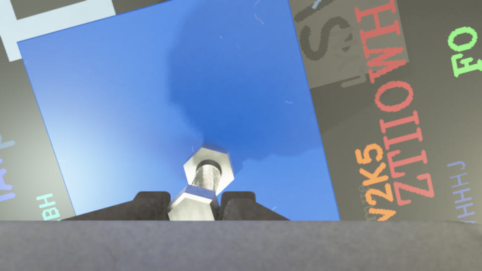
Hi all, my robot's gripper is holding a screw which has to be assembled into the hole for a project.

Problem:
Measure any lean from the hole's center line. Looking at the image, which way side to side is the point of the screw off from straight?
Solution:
Right

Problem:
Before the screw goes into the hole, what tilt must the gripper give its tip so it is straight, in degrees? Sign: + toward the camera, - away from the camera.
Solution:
-4°

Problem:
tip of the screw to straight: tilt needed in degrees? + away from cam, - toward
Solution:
+4°

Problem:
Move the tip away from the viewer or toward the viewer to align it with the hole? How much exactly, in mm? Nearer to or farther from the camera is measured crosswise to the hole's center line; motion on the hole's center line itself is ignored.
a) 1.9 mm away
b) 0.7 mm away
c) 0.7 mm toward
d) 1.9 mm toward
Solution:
c

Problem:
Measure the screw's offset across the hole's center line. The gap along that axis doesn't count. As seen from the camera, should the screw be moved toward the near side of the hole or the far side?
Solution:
near

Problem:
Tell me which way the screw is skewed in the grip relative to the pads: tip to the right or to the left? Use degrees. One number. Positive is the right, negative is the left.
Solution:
3

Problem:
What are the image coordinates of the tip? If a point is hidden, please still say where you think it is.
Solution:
(208, 176)

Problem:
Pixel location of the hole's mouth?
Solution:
(208, 172)

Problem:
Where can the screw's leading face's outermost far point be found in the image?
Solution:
(205, 187)

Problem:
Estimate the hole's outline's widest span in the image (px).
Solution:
27

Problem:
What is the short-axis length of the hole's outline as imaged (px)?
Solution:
25

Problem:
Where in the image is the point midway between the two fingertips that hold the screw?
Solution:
(196, 207)

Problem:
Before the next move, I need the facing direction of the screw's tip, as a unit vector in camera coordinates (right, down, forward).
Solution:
[0.05, -0.25, 0.97]

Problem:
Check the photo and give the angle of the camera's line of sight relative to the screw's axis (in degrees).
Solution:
20

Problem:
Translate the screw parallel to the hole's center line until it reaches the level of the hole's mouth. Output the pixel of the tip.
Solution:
(208, 174)
